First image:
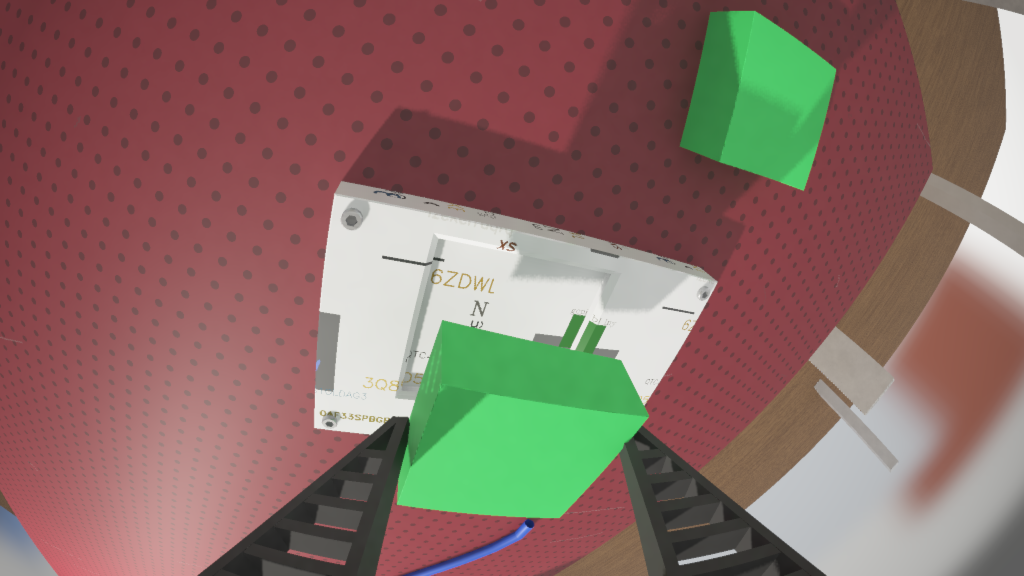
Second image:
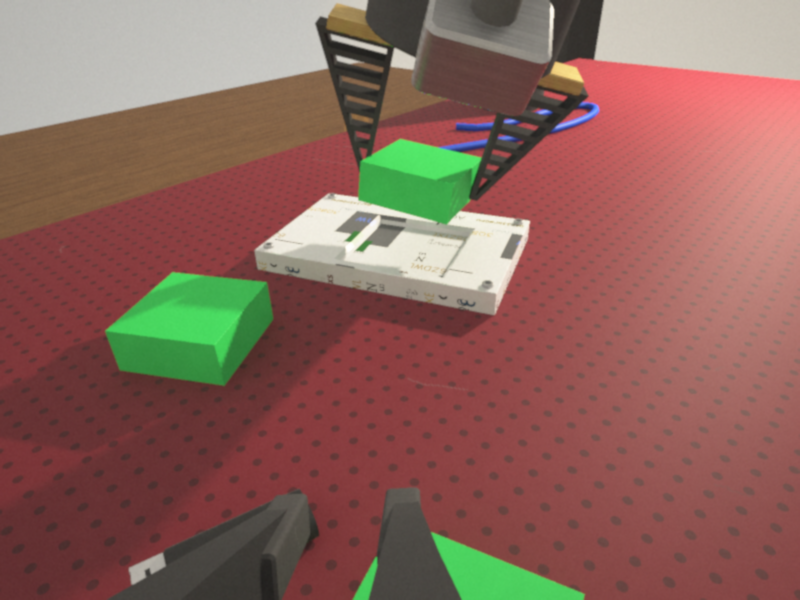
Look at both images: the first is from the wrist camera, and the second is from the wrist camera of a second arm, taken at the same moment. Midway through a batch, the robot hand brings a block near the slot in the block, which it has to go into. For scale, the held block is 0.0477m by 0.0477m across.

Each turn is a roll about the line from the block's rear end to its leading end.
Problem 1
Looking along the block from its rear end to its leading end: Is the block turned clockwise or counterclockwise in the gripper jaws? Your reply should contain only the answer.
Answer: Clockwise

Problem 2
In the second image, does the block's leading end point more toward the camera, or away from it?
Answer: Away

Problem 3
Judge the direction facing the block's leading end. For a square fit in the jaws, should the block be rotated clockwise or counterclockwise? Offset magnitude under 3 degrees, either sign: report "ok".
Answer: Clockwise
